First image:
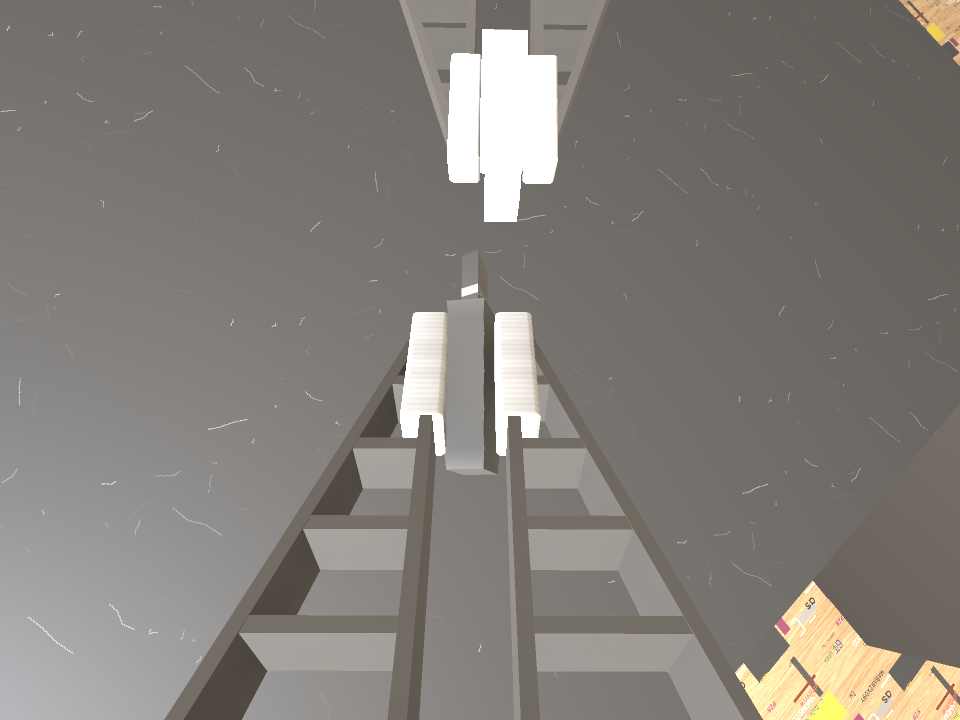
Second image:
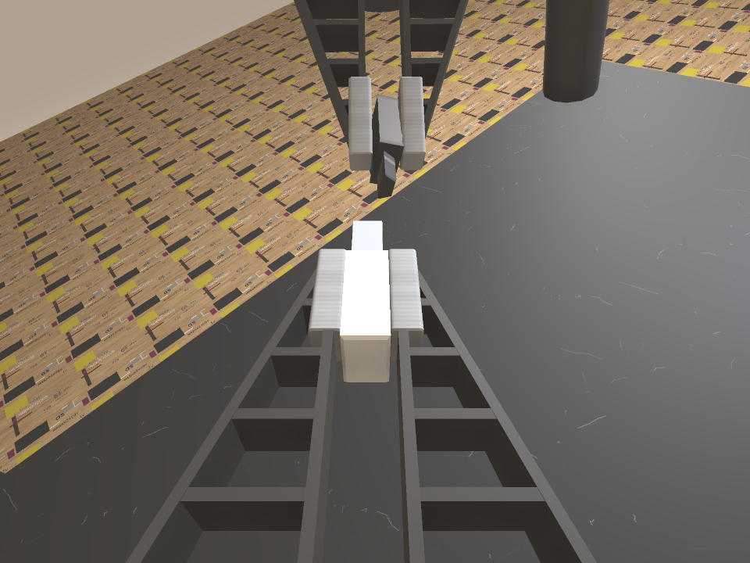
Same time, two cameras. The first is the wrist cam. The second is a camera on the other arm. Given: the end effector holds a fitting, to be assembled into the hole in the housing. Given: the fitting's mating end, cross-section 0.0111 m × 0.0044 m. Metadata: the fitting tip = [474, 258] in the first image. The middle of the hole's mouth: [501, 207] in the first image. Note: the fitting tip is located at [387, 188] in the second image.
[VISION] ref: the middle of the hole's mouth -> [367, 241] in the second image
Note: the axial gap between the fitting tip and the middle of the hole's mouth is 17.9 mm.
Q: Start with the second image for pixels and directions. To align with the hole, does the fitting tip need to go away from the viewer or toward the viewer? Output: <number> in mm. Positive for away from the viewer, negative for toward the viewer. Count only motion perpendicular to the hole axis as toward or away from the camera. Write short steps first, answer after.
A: The second image: tip at [387, 188], hole at [367, 241]
The first image: tip at [474, 258], hole at [501, 207]
Let g be the gap along the axis, d the offset away from the second image's camera, and s the offset to the right in the second image
s ≈ 6.7 mm
In the second image it looks 17.9 mm out along the axis: 0.63 g - 0.77 d + 0.03 s = 17.9
In the first image it looks 12.0 mm out along the axis: 0.89 g + 0.45 d - 0.02 s = 12.0
Solving: g = 17.9 mm, d = -8.4 mm
Answer: +8.4
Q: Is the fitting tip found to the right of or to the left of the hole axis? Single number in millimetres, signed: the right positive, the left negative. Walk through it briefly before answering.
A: Tip at [387, 188], hole at [367, 241]
Gap along the axis ≈ 17.9 mm
Pushed straight in, it lands at [389, 220]
Its miss has a component of 21.2 px to the right
Scale that way ≈ 3.15 px/mm
Offset = 21.2 / 3.15 = 6.7 mm
Answer: +6.7
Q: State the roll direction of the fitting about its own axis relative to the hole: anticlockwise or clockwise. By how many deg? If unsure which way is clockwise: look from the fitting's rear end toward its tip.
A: Anticlockwise, 12°
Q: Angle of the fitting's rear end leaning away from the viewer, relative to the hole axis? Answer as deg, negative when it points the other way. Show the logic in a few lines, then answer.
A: Tip at [387, 188]
50 mm back along its center line: [383, 116]
If it were straight, that would be at [385, 122]
The difference has a component of 5.7 px toward the viewer
At about 2.32 px/mm, that's 5.7 / 2.32 = 2.5 mm
Its rear end leans asin(2.5 / 50) = 3° that way, so its tip points away from the viewer
Answer: -3
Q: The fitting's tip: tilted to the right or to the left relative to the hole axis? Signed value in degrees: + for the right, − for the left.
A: +1
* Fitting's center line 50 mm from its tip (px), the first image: [473, 464]
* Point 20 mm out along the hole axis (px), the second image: [368, 205]
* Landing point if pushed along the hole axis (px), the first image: [475, 191]
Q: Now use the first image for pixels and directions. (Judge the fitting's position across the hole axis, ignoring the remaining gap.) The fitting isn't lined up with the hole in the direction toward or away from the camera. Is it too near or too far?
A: Too near
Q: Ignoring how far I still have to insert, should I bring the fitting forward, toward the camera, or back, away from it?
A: I should bring it back.
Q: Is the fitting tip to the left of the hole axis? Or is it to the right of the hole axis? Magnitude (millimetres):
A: Left, 6.6 mm
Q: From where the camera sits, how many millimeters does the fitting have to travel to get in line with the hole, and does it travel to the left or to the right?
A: 6.6 mm, to the right
